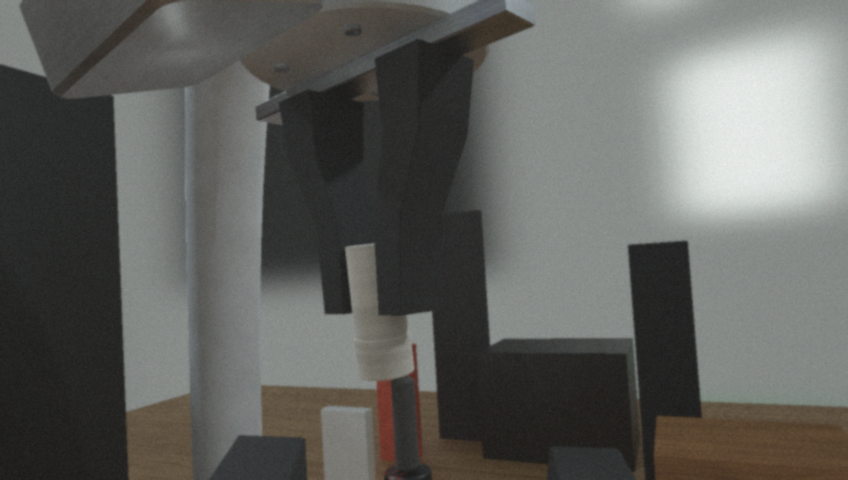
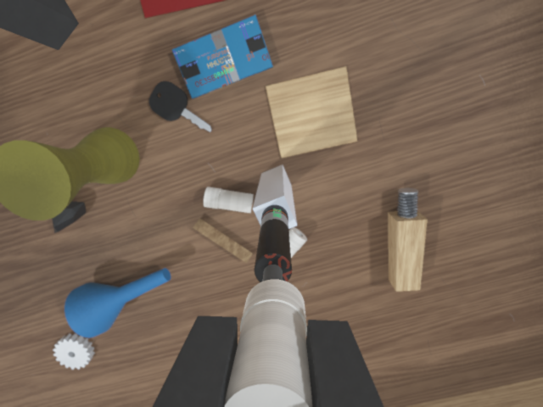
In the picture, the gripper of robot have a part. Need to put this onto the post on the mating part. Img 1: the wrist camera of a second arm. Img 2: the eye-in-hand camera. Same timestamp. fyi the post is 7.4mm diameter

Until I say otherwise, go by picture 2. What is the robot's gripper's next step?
Tilt the part's rear end 5° away from the camera, pivoting on its leading end. Shift the part 1.0 mm left and 5.8 mm away from the camera. Then guide it straight on.
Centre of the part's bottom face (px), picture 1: x=386, y=372
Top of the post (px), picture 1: x=402, y=377
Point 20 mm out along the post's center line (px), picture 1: x=398, y=312
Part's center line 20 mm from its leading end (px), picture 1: x=379, y=308
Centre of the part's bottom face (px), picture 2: x=275, y=306
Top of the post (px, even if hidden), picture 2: x=271, y=317
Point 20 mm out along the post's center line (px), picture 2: x=269, y=369
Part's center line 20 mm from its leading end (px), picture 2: x=272, y=350
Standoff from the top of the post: 2.3 mm
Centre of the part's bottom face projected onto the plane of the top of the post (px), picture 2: x=275, y=301
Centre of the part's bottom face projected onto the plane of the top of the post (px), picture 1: x=386, y=380
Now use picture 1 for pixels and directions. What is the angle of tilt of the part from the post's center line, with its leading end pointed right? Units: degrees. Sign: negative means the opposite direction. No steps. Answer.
3
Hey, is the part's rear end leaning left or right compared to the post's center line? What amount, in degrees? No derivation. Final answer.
3° left
